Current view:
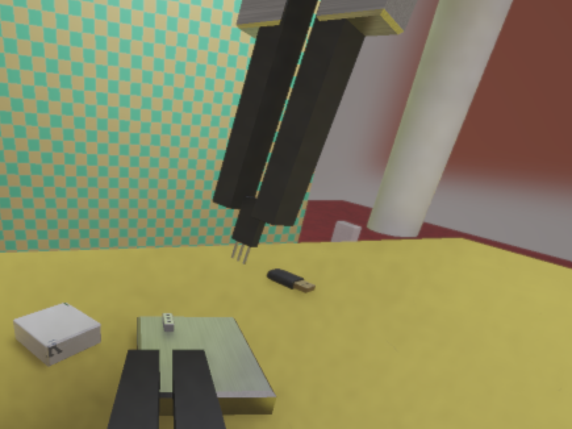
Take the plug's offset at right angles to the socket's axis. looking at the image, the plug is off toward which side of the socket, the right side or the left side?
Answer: the right side
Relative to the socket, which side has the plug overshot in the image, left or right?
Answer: Right
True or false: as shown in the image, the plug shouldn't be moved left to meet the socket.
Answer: False
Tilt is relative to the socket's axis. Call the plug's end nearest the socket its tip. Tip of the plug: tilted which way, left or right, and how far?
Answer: 8.5° to the left
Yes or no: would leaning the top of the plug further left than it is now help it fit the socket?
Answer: yes
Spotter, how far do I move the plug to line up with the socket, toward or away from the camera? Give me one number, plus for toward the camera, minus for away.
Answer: -15.5 mm
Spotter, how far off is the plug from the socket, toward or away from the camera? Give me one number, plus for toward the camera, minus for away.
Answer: +15.5 mm
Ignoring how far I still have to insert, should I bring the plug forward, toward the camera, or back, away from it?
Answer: I should bring it back.
